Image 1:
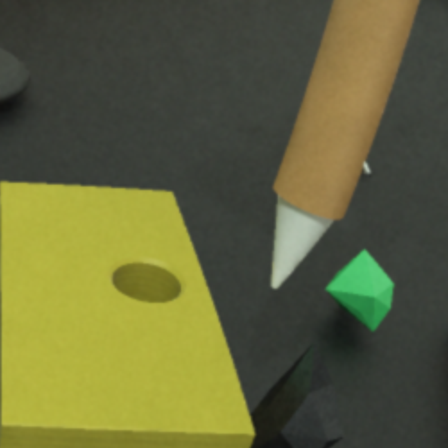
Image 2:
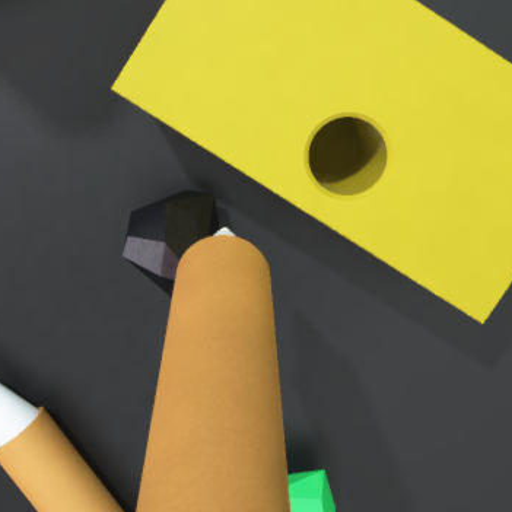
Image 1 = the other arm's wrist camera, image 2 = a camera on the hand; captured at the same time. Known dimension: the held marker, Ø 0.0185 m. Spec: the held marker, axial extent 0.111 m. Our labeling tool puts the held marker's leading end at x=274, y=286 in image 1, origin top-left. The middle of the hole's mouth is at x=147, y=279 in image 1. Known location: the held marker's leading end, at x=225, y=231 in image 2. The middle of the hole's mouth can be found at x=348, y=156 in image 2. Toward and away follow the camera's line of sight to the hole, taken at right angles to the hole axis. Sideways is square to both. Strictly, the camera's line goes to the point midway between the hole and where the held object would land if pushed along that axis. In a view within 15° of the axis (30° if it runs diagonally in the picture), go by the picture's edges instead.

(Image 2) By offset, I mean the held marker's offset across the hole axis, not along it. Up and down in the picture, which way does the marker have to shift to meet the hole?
Up
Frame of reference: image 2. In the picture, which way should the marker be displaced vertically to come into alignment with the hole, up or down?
Up
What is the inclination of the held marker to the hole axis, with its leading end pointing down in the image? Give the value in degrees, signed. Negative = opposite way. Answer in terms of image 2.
-11
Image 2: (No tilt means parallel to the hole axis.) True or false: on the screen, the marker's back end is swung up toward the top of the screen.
False
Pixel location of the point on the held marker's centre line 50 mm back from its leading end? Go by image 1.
x=345, y=97
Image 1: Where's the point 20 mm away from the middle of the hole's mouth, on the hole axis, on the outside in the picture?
x=159, y=213
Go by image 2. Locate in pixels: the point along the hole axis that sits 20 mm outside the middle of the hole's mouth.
x=361, y=166
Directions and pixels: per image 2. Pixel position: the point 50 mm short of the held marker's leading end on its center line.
x=220, y=349
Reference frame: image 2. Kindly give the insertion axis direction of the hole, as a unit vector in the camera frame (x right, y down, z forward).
[-0.01, -0.11, 0.99]
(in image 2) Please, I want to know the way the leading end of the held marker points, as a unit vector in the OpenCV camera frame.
[-0.01, -0.30, 0.95]
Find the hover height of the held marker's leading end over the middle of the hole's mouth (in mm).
11 mm
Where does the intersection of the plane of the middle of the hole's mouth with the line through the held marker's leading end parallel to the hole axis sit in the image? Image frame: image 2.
x=225, y=222
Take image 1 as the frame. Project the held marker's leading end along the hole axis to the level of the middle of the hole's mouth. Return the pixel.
x=263, y=321
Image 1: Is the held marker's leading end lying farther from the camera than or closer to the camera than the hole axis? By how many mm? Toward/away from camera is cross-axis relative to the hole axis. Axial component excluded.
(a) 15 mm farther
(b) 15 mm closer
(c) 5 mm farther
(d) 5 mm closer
d
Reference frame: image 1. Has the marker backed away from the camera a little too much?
No
